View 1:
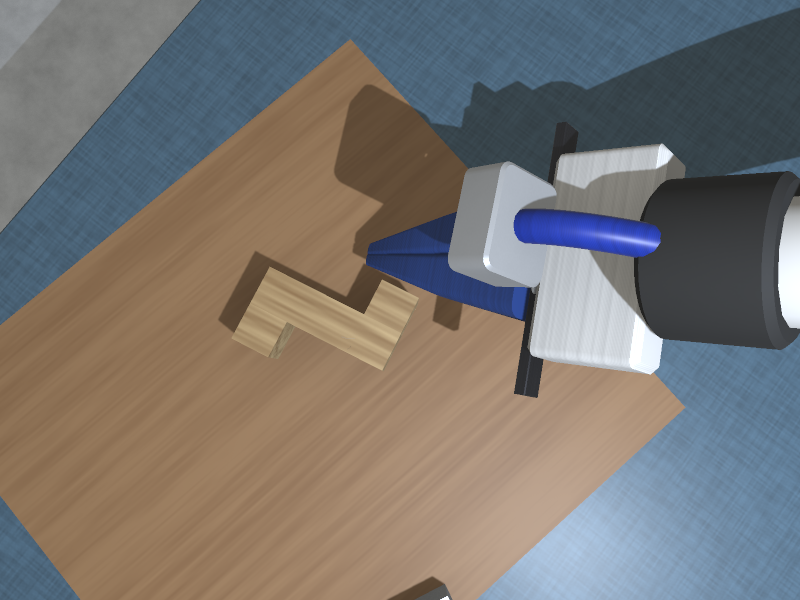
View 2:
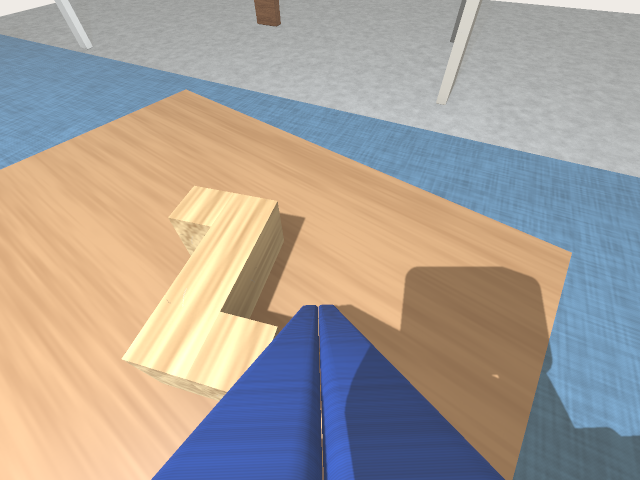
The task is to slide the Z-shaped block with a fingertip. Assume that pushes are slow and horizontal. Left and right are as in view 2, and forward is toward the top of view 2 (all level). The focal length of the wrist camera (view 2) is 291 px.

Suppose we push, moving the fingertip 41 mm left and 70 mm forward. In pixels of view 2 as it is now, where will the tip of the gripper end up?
(245, 199)

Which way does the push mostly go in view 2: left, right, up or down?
up

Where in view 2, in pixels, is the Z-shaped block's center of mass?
(224, 283)

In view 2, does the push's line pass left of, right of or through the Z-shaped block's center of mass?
Right of it

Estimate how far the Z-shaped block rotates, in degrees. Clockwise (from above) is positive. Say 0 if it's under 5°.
-19
